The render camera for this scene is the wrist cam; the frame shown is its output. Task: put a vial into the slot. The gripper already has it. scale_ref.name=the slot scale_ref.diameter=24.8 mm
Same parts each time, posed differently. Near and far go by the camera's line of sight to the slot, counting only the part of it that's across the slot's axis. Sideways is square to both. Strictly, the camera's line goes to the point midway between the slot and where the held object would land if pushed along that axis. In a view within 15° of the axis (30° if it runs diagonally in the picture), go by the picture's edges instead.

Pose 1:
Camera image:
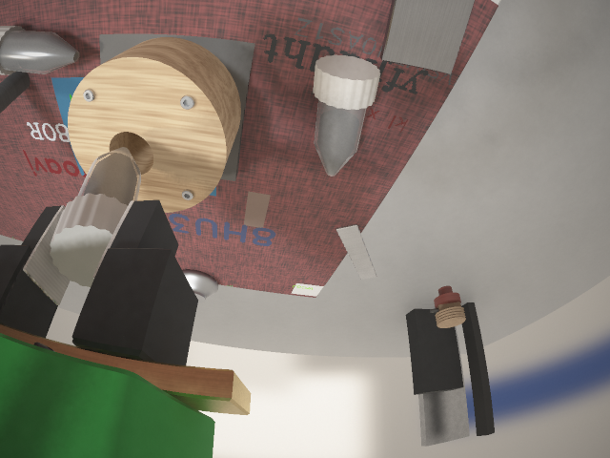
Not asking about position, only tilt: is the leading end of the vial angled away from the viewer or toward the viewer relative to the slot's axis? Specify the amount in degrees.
14° away
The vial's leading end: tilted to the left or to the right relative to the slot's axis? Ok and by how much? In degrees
10° left
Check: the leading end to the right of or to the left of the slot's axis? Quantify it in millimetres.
3.4 mm left
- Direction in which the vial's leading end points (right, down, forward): [-0.31, -0.67, 0.67]

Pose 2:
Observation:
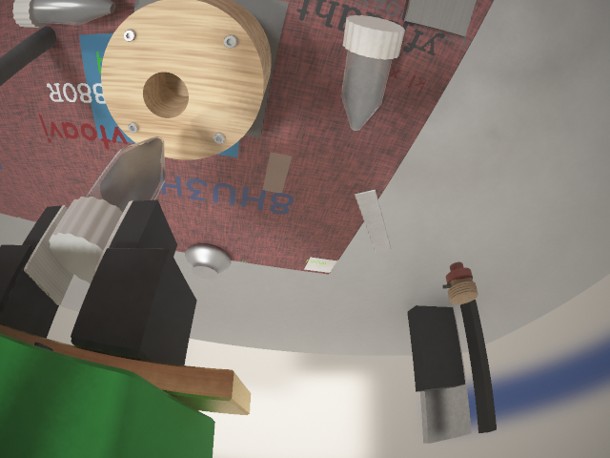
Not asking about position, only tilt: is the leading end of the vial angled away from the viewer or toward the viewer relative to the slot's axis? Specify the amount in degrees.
3° toward
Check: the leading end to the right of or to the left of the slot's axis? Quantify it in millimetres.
11.9 mm right
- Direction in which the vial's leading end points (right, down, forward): [0.02, -0.74, 0.67]

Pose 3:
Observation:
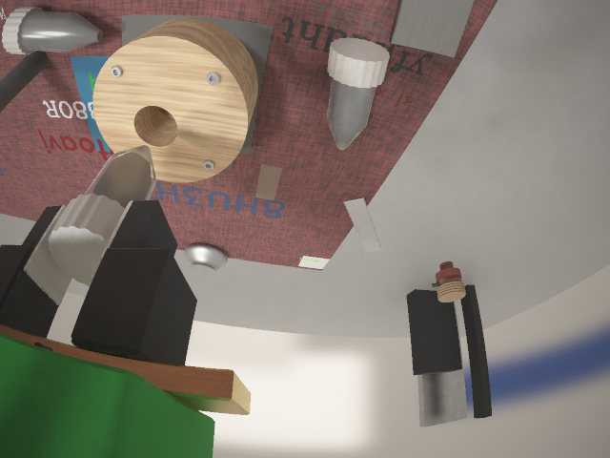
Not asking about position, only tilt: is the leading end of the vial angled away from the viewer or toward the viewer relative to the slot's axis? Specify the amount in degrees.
9° away
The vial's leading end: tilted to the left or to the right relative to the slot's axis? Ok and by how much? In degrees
0°
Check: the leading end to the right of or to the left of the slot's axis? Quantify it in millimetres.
2.3 mm right
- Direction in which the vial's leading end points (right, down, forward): [-0.13, -0.68, 0.72]

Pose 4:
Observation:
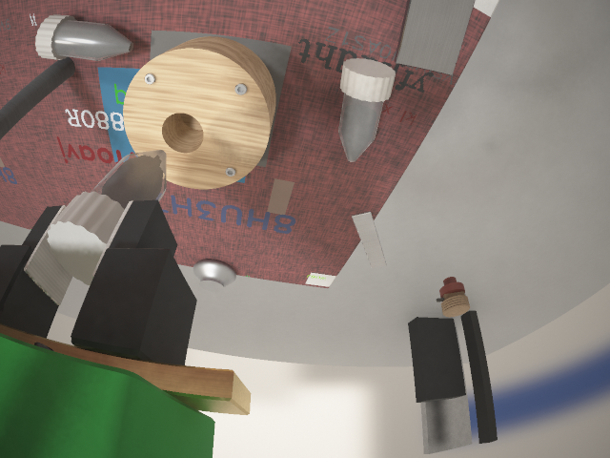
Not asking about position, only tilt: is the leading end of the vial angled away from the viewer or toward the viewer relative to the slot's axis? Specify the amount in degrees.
2° away
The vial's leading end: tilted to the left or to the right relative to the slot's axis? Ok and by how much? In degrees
3° right
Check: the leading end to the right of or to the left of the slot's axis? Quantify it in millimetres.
2.5 mm left
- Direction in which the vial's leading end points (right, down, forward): [0.00, -0.64, 0.77]

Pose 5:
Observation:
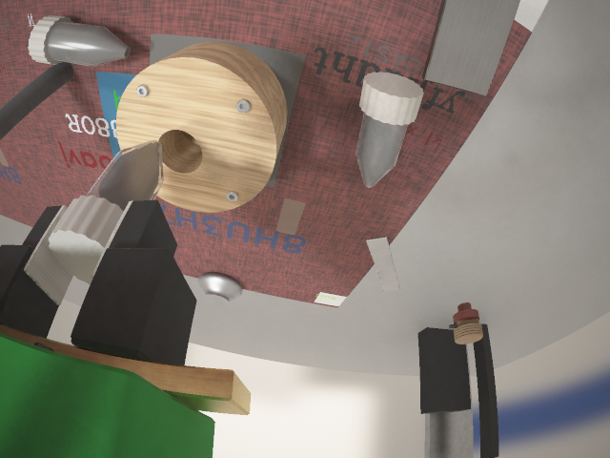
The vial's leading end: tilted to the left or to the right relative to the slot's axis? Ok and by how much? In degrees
5° left
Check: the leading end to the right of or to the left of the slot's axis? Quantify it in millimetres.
11.0 mm left
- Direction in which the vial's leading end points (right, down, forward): [-0.02, -0.72, 0.70]

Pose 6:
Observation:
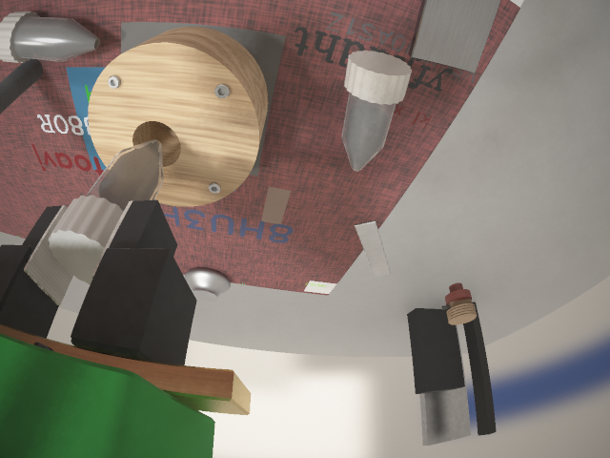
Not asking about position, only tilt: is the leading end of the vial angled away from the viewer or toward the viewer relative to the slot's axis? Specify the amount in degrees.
0°
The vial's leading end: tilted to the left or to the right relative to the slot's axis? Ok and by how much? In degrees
0°
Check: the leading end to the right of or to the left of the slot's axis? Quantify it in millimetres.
0.0 mm
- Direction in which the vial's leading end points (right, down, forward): [-0.02, -0.72, 0.70]

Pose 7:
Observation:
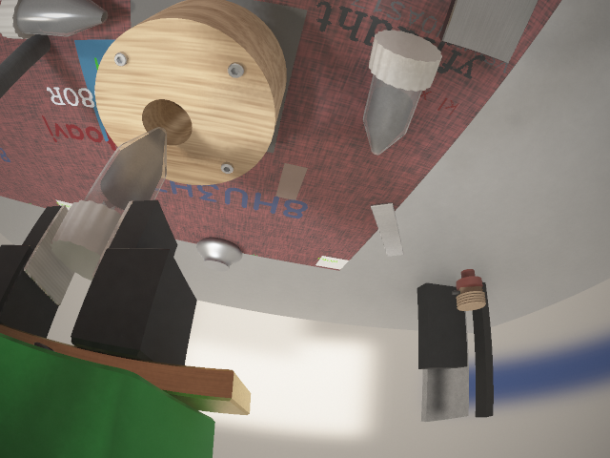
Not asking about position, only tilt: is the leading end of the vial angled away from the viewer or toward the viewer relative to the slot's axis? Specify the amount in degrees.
1° toward
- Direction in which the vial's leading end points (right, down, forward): [0.07, -0.80, 0.60]

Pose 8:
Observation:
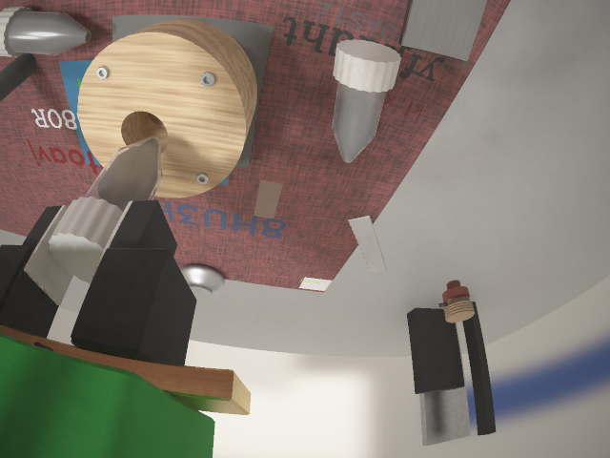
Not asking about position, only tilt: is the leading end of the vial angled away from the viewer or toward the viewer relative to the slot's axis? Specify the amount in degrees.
1° toward
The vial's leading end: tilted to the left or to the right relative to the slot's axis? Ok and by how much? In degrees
2° left
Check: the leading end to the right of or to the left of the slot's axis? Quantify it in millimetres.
5.8 mm right
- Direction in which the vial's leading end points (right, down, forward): [-0.02, -0.74, 0.67]
